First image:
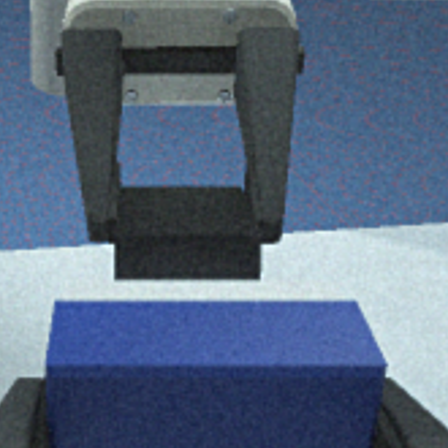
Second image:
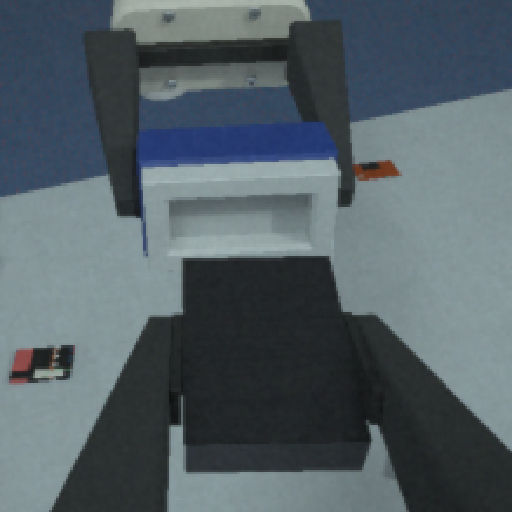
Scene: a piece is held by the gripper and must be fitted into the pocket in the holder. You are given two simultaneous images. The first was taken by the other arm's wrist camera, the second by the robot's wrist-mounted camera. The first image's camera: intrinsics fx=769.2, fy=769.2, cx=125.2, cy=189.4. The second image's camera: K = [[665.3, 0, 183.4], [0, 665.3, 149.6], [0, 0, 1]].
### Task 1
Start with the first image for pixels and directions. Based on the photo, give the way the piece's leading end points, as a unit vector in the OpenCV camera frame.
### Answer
[-0.03, 0.26, -0.97]
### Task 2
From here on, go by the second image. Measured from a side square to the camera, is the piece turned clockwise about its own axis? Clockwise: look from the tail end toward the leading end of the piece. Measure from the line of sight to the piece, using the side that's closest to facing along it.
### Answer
yes
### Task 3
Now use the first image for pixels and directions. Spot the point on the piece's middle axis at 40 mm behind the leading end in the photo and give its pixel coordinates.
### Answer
[181, 210]
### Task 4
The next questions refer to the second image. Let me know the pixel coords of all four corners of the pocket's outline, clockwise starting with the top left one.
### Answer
[168, 203], [313, 196], [310, 246], [171, 252]
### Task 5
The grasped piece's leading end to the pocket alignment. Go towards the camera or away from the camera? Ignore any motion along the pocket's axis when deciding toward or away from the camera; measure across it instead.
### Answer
away
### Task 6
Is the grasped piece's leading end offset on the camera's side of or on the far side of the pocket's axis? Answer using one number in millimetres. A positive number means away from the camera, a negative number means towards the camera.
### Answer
-4.4
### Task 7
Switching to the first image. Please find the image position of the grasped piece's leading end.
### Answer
[187, 258]
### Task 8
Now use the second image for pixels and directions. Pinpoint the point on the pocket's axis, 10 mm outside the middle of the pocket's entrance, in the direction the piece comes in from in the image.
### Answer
[245, 247]
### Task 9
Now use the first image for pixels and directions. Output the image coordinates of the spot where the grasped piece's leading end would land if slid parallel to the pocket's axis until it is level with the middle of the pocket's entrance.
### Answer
[197, 324]
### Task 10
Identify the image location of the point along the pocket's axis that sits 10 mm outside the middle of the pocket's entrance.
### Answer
[193, 314]
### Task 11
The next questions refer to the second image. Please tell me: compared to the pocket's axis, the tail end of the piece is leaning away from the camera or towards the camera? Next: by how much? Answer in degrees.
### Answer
away, 10°
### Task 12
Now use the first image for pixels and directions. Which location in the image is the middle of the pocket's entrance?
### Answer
[197, 342]
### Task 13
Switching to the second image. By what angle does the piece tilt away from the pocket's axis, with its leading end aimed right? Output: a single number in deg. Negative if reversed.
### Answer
+4
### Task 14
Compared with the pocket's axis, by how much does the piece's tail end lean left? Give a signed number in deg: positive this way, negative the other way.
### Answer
+4
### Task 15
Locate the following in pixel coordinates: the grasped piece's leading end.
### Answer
[254, 273]
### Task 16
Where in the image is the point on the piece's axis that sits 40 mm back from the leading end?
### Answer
[273, 434]
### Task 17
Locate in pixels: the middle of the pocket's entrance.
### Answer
[241, 225]
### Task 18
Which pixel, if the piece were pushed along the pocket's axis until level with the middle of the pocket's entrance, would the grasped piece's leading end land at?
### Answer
[242, 211]
